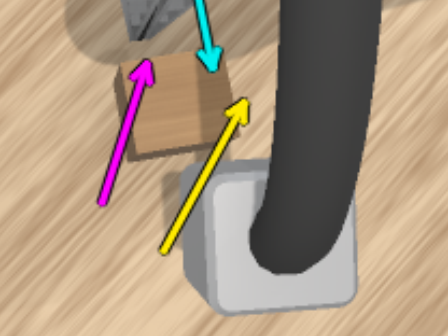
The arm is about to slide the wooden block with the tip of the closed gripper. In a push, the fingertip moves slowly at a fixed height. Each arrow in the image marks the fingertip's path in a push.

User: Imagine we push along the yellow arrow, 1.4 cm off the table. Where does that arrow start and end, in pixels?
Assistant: From [163, 251] to [244, 102]

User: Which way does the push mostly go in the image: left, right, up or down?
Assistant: up

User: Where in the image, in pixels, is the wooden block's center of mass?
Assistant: [172, 107]

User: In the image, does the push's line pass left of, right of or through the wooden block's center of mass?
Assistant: Right of it

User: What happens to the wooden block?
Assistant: It slides, and turns counterclockwise by about 35° (seen from above).
